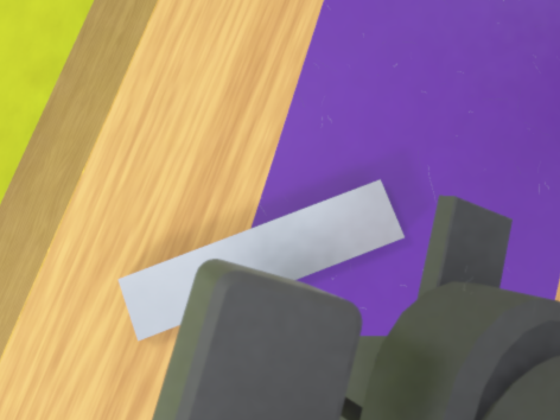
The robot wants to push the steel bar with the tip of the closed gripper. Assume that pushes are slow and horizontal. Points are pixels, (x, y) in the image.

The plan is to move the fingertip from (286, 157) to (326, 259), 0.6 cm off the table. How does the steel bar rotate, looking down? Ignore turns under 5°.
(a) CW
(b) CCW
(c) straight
a
